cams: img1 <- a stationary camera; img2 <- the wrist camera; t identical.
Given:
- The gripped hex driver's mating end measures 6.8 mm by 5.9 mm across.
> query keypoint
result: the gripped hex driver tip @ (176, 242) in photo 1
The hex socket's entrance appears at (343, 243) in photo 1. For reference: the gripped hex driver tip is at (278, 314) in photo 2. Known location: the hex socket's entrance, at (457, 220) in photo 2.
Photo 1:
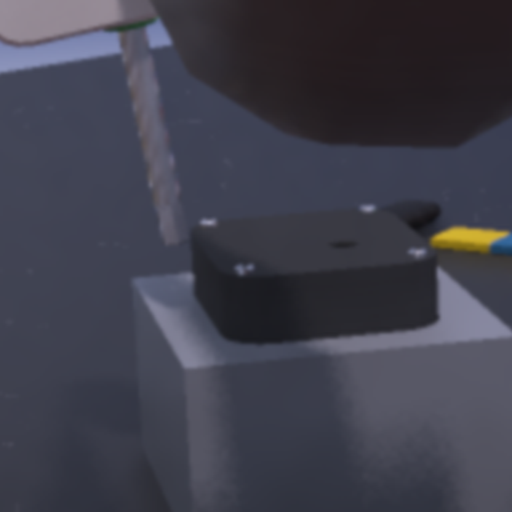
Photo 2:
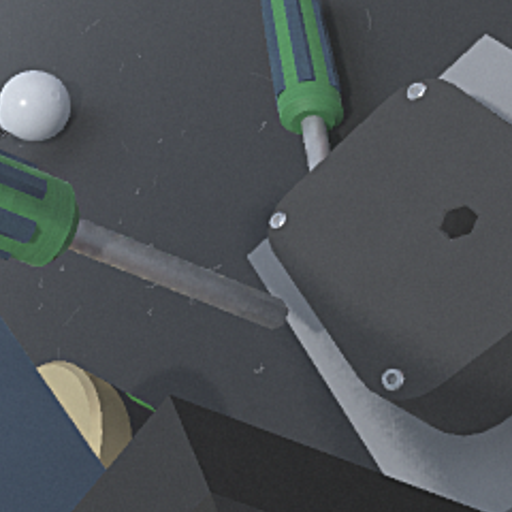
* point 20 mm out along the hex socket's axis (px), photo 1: (340, 161)
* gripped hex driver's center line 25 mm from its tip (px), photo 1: (155, 141)
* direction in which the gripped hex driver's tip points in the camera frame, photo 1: [0.20, 0.96, 0.19]
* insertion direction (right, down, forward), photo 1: [0.05, 0.98, 0.17]
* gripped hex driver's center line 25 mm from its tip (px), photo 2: (179, 275)
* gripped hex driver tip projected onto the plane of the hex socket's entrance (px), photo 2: (285, 318)
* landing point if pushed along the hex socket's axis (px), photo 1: (176, 249)

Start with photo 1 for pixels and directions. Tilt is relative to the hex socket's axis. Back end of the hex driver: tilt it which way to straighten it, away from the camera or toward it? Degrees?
Away from the camera, 1.5°

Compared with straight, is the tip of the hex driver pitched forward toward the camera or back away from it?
The tip is pitched back away from the camera.

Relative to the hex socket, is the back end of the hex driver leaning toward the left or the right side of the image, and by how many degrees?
Toward the left side, 8.4 degrees

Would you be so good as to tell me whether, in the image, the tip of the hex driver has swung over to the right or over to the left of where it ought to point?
It has swung 8.4° over to the right.

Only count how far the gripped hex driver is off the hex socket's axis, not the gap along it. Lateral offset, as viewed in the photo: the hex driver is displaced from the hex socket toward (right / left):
Left

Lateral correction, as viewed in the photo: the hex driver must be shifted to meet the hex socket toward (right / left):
Right

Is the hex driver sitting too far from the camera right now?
Yes
